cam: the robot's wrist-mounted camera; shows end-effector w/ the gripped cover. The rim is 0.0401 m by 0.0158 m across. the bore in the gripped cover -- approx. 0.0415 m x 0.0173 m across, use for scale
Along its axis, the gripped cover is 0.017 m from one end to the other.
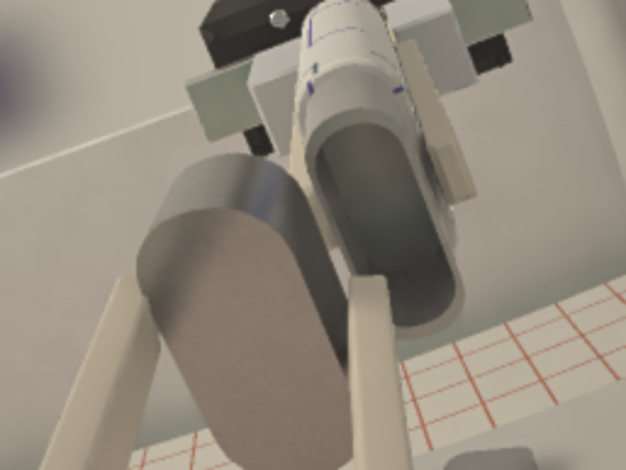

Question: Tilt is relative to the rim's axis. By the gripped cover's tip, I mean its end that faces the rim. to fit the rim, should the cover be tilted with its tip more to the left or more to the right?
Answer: left

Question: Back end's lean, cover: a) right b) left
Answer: b

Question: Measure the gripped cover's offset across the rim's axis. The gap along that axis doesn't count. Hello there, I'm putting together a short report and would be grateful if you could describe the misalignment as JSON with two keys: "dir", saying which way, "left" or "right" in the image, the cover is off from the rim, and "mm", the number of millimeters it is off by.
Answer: {"dir": "left", "mm": 17.9}

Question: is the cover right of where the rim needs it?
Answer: no

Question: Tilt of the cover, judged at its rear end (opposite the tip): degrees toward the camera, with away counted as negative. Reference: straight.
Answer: -6.2°

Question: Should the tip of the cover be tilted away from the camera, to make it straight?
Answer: Yes

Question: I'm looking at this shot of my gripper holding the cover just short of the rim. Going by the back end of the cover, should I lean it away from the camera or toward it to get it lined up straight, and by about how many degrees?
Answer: Toward the camera, 6.2°

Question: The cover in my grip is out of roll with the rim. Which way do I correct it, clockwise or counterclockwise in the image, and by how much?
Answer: Counterclockwise, by 2.4°.

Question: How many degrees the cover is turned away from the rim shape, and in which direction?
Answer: 2.4° clockwise

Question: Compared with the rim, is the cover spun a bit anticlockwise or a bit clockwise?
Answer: clockwise

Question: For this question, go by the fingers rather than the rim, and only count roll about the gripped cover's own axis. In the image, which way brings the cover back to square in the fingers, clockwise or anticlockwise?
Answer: clockwise

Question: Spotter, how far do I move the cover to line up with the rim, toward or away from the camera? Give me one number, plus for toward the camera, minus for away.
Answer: +5.8 mm
